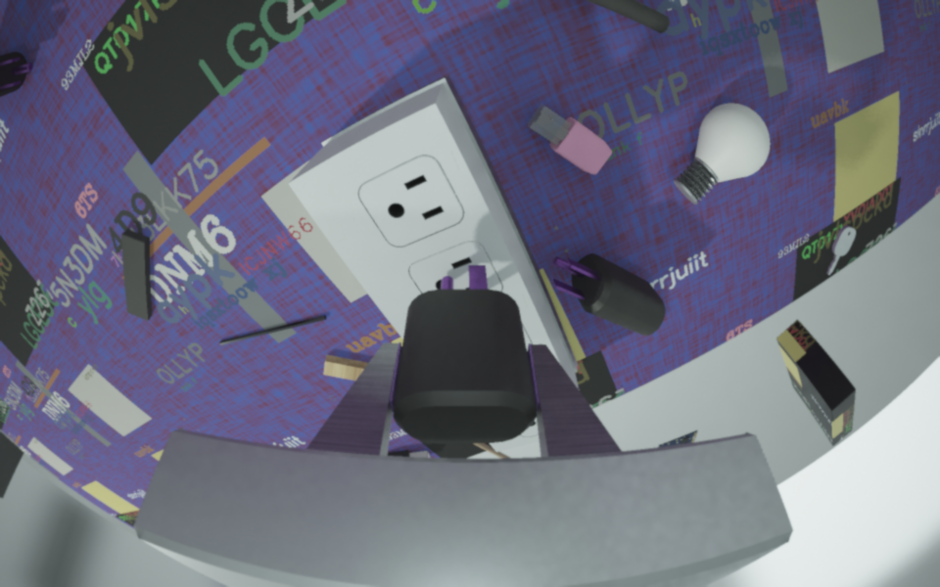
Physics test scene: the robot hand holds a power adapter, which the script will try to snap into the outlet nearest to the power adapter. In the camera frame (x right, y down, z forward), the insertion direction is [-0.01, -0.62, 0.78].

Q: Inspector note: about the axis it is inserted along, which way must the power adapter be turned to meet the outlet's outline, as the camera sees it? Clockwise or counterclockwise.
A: counterclockwise
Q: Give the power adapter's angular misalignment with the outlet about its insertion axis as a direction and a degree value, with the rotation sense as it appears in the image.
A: clockwise 25 deg
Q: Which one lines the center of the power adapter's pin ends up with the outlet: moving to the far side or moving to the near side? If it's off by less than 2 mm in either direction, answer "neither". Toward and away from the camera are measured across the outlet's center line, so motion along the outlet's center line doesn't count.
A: neither
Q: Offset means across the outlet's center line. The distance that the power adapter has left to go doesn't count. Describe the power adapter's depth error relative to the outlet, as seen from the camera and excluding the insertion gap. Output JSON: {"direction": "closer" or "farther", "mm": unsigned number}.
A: {"direction": "closer", "mm": 1}
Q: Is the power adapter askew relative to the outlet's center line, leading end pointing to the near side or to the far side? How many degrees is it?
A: 1° to the far side
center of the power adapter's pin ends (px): (463, 280)
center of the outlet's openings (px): (456, 280)
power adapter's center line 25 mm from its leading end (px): (463, 324)
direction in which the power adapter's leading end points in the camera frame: [-0.02, -0.61, 0.80]
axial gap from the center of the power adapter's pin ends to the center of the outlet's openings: 1 mm
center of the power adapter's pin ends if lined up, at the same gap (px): (456, 282)
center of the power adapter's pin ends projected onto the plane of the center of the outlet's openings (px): (463, 277)
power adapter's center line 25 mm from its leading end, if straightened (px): (462, 325)
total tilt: 1°
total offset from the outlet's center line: 3 mm
